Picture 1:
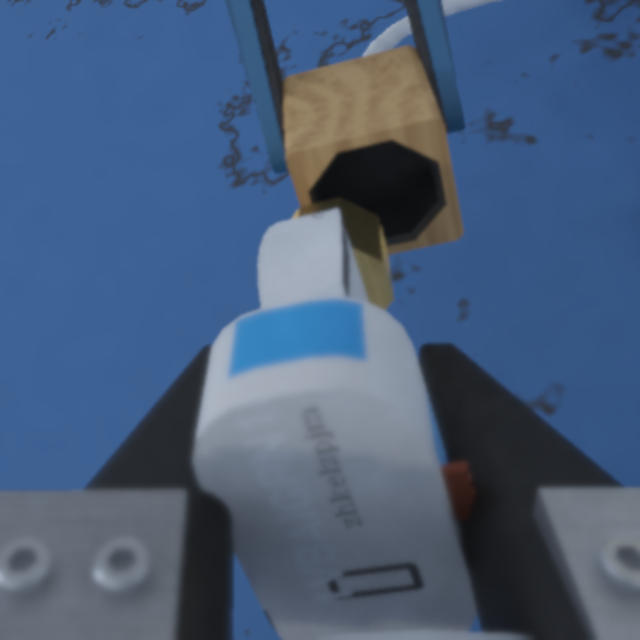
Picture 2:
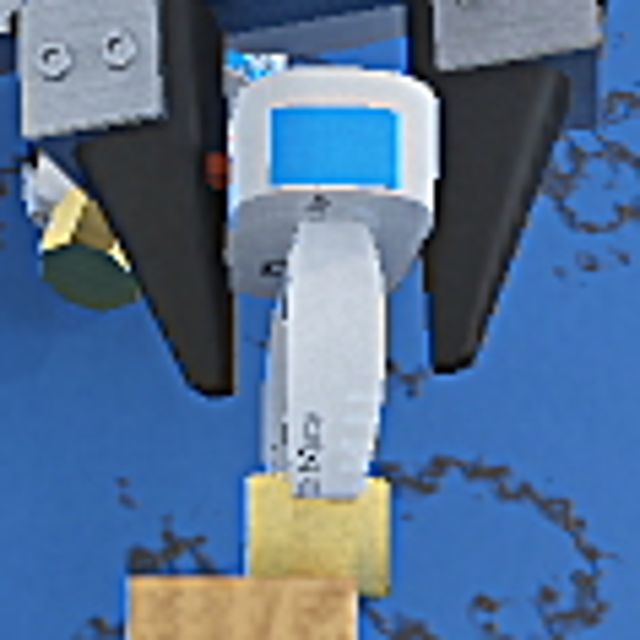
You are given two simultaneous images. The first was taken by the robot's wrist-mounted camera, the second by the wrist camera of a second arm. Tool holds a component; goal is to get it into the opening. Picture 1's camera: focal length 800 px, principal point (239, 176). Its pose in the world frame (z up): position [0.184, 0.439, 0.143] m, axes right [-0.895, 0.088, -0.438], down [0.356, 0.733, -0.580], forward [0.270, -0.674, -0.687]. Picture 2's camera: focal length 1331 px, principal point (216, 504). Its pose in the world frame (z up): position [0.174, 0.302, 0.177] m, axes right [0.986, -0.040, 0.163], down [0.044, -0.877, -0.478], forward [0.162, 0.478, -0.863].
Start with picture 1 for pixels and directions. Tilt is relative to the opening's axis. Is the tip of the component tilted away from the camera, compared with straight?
Yes
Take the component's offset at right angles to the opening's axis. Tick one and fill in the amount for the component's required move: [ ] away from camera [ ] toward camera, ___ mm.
Toward camera, 6.2 mm
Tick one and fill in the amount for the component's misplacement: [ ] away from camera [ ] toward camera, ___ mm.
Away from camera, 6.2 mm
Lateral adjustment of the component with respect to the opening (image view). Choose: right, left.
Right
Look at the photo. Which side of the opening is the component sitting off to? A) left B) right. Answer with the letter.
A
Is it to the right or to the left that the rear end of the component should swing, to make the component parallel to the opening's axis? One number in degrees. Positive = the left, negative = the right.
-3
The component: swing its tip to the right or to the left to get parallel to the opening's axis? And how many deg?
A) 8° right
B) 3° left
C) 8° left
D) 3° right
B
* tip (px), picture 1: (333, 241)
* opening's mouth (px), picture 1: (377, 198)
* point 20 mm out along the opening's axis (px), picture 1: (396, 289)
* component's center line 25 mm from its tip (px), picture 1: (336, 348)
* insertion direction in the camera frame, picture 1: [0.02, -0.58, 0.82]
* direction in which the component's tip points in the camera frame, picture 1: [0.09, -0.48, 0.87]
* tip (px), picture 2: (312, 598)
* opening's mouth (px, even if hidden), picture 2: (239, 599)
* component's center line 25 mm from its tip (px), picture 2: (317, 380)
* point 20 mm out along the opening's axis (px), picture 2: (238, 422)
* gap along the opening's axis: 1.1 mm
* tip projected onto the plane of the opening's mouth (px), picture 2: (312, 608)
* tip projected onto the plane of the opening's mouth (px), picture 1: (332, 236)
